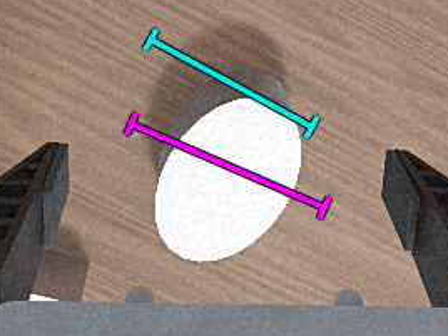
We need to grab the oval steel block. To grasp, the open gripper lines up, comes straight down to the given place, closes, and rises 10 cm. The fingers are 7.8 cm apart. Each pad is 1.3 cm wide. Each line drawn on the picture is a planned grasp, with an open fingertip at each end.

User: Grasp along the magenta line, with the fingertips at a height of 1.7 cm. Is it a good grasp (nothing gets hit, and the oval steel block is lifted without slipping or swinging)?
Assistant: Yes
